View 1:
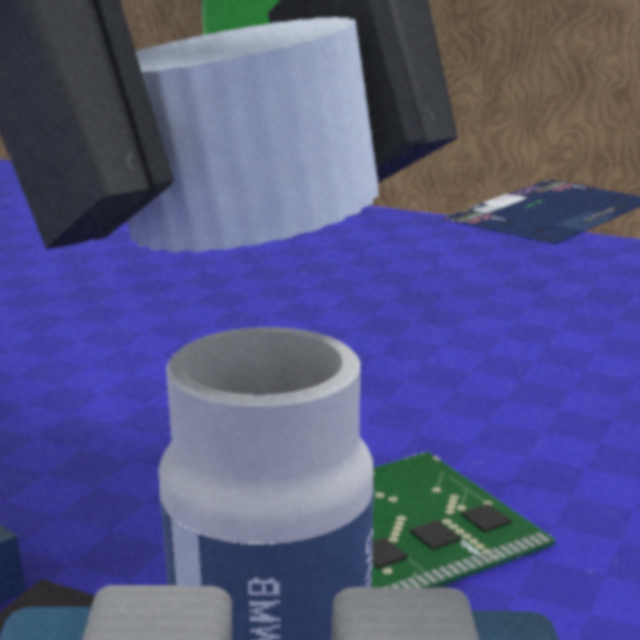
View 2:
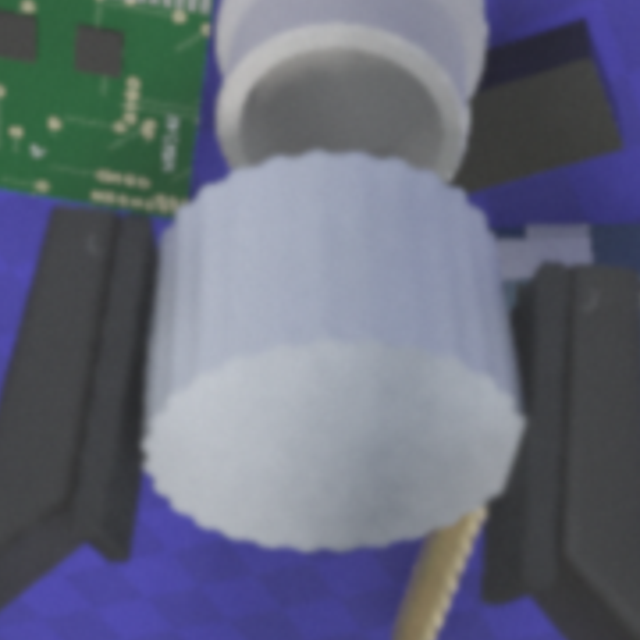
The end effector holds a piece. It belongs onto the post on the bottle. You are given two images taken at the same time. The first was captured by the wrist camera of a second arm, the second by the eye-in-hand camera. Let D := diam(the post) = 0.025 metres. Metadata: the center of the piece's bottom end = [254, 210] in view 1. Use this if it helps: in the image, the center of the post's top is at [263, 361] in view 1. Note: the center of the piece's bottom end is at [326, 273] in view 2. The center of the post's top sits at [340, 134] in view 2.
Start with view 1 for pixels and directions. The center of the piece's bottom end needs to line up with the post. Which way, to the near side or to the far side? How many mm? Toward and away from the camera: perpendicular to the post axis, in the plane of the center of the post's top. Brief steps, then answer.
View 1: leading end at [254, 210], post at [263, 361]
View 2: leading end at [326, 273], post at [340, 134]
Let g be the gap along the axis, d the offset away from view 1's camera, and s the offset to the right in view 1
s ≈ -0.6 mm
In view 1 it looks 18.2 mm out along the axis: 0.92 g + 0.39 d = 18.2
In view 2 it looks 0.0 mm across the axis (right is positive): -0.53 d - 0.84 s = 0.0
Solving: g = 19.4 mm, d = 1.0 mm
So: 1.0 mm to the near side
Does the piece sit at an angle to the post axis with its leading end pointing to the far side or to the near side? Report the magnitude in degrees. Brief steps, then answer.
If it were straight, the piece would be seen about 74° from end-on
It's seen about 77° from end-on
Its rear end leans 77 - 74 = 3° to the far side, so its leading end points to the near side
So: 3° to the near side
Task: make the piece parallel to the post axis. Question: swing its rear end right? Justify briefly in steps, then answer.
Leading end at [254, 210]
10 mm back along its center line: [237, 126]
If it were straight, that would be at [251, 126]
The difference has a component of 13.5 px left
At about 8.57 px/mm, that's 13.5 / 8.57 = 1.6 mm
Its rear end leans asin(1.6 / 10) = 9° that way, so its leading end points right
So: yes
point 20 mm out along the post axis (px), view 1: [259, 207]
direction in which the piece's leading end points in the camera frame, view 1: [0.16, 0.87, 0.46]
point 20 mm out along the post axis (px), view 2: [326, 269]
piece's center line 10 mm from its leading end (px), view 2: [330, 364]
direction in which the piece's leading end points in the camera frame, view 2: [-0.04, -0.75, 0.66]
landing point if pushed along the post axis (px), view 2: [339, 143]
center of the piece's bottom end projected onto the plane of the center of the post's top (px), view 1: [258, 358]
